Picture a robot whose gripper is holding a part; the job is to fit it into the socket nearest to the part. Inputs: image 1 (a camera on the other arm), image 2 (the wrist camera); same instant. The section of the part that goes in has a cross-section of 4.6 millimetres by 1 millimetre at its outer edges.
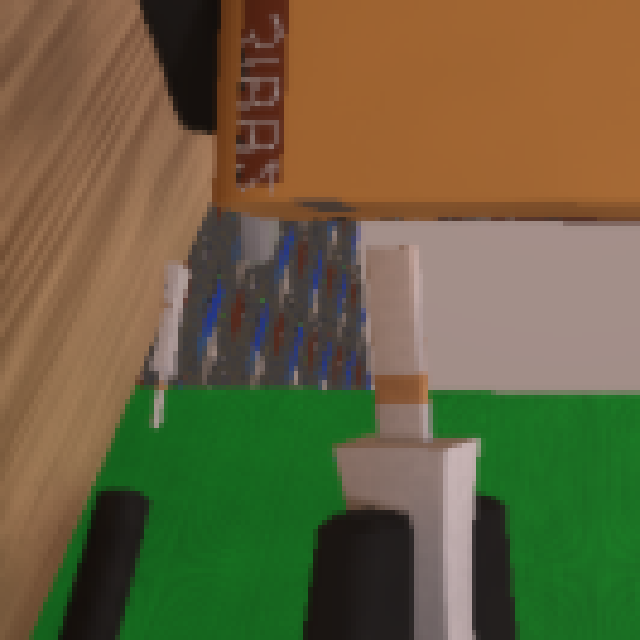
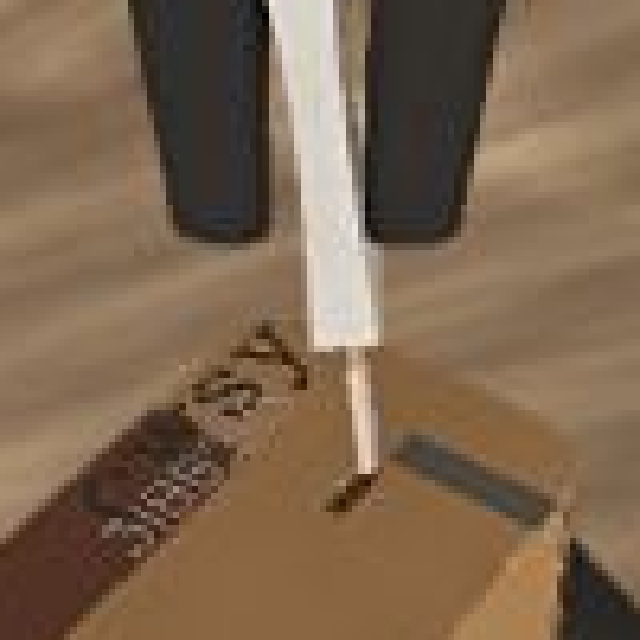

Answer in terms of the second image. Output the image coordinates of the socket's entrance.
(353, 489)
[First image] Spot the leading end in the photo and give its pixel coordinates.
(391, 247)
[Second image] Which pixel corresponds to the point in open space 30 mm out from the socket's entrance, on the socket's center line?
(358, 96)
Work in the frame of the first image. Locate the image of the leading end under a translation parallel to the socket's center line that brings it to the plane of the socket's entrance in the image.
(391, 211)
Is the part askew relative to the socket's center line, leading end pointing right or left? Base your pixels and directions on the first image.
left
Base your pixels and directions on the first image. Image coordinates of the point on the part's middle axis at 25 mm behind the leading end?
(417, 608)
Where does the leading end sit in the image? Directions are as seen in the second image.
(366, 448)
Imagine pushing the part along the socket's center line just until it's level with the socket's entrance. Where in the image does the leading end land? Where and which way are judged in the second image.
(366, 477)
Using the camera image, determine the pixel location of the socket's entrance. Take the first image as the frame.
(410, 212)
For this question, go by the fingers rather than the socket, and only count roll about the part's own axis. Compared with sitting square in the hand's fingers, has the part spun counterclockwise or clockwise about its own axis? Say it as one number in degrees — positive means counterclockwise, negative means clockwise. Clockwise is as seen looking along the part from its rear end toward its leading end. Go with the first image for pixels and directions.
0.1
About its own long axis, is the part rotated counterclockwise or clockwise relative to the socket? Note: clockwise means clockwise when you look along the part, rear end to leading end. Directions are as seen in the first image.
counterclockwise
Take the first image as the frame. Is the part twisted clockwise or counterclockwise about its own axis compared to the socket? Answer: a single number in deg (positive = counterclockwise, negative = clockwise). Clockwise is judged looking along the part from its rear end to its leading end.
33.2
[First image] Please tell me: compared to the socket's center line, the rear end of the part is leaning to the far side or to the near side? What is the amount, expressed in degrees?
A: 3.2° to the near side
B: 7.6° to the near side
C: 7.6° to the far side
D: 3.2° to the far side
D
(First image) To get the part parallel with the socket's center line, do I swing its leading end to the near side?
no
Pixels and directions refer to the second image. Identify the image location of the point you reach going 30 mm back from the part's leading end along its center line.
(316, 61)
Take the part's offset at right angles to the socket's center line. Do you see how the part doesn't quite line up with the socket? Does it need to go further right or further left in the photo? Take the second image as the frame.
It needs to go further left.
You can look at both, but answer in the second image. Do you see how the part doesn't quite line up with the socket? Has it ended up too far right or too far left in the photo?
It's ended up too far right.
